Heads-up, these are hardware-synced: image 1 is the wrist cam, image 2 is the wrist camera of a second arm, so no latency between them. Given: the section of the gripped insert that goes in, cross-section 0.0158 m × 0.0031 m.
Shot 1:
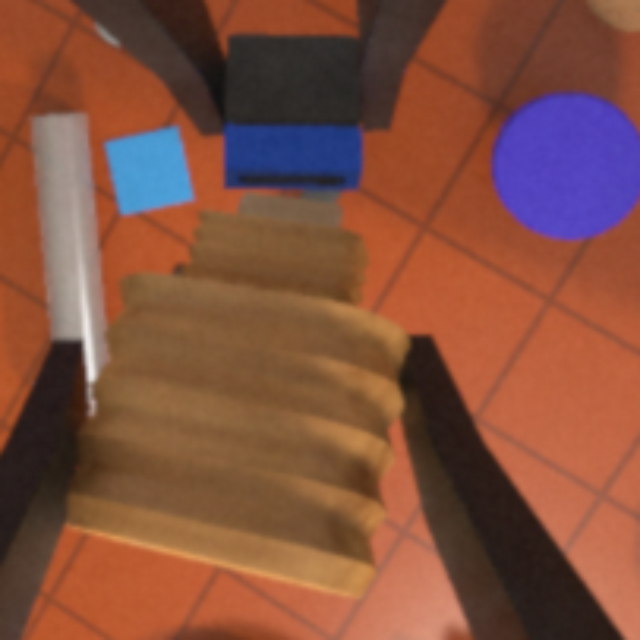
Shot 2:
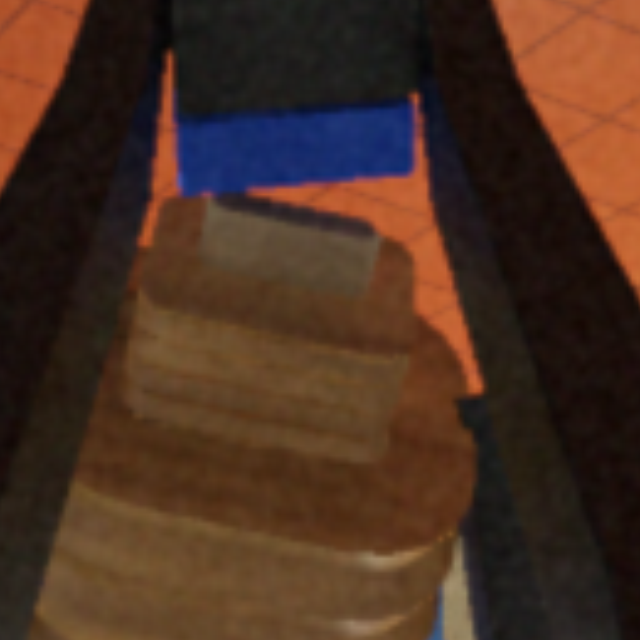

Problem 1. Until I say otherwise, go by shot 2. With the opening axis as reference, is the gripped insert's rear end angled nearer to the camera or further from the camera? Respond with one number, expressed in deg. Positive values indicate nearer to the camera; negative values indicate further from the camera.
1
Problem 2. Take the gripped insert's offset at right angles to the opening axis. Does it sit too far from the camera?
No.
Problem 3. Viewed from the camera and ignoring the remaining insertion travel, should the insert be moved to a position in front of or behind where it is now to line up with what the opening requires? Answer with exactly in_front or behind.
behind
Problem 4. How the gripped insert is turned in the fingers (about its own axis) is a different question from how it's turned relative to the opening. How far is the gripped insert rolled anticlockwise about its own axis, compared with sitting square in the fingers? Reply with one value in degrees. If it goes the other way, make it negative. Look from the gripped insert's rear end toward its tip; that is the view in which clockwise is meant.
12
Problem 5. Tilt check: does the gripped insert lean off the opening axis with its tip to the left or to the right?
Right
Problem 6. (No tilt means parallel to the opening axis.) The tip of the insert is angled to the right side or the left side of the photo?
It is angled to the right side.
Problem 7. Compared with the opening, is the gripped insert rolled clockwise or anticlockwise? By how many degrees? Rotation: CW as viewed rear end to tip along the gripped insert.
Anticlockwise, 12 degrees
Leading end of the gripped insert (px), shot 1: [292, 201]
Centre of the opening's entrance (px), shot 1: [291, 179]
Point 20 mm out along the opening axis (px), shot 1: [292, 307]
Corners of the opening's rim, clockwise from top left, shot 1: [238, 174], [347, 175], [344, 185], [238, 183]
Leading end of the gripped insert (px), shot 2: [295, 214]
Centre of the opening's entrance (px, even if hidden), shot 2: [292, 157]
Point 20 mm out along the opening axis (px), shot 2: [294, 338]
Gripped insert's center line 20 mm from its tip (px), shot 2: [254, 394]
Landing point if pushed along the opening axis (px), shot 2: [295, 172]
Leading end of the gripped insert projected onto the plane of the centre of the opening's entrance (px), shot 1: [292, 174]
